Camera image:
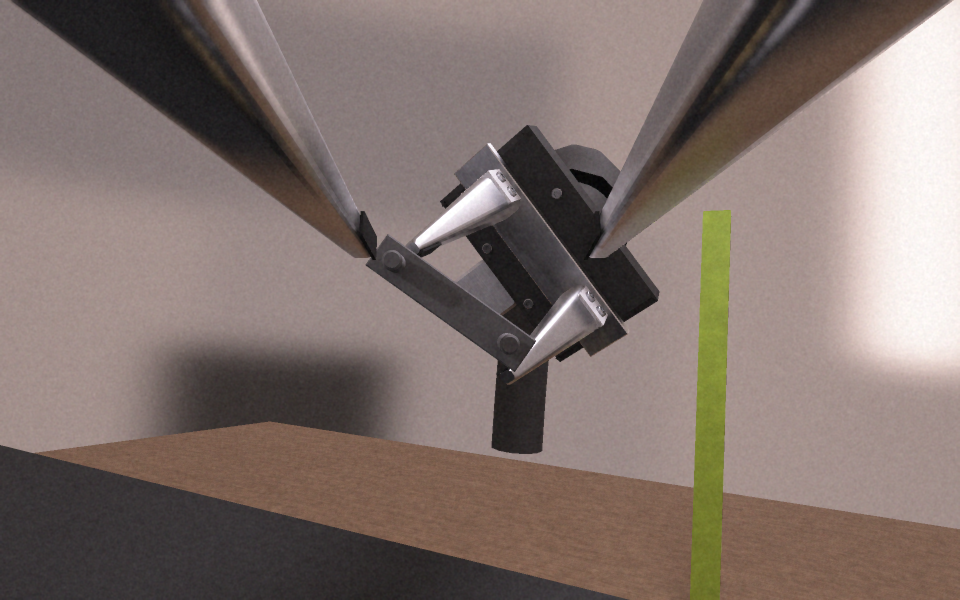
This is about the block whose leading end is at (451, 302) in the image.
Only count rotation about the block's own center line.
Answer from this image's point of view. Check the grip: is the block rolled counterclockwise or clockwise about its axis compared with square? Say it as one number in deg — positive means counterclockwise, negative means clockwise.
18
